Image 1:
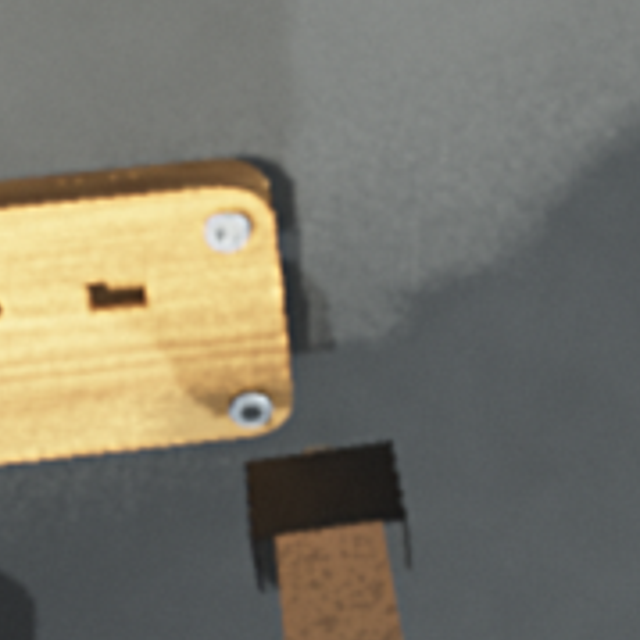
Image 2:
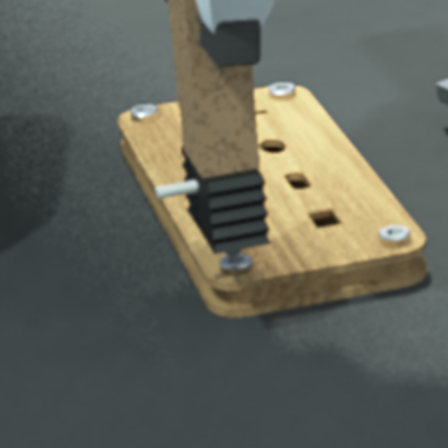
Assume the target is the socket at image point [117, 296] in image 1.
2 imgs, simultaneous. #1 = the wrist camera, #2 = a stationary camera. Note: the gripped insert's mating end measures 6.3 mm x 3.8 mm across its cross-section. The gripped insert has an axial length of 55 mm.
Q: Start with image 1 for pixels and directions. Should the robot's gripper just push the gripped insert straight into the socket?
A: No. Move the gripped insert 24.6 mm left and 19.9 mm closer to the camera. Then slide it straight in.
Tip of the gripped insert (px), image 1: (318,449)
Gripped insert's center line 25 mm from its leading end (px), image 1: (339,613)
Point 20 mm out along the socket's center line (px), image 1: (107,412)
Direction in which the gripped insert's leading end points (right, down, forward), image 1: [-0.10, -0.50, 0.86]
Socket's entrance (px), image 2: (324,217)
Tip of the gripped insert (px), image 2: (230,253)
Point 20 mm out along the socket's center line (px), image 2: (316,113)
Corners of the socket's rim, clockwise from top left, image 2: (306,212), (331,208), (342,223), (317,227)
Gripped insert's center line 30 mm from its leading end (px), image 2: (214,85)
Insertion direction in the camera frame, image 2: [0.04, 0.87, 0.48]
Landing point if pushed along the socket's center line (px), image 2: (234,290)
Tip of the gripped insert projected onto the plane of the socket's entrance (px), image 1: (314,410)
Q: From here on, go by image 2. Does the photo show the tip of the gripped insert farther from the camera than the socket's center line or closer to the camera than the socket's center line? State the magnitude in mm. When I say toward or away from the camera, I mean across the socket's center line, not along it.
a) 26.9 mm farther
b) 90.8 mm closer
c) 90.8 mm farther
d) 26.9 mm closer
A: d
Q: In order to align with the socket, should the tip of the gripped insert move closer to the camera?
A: No
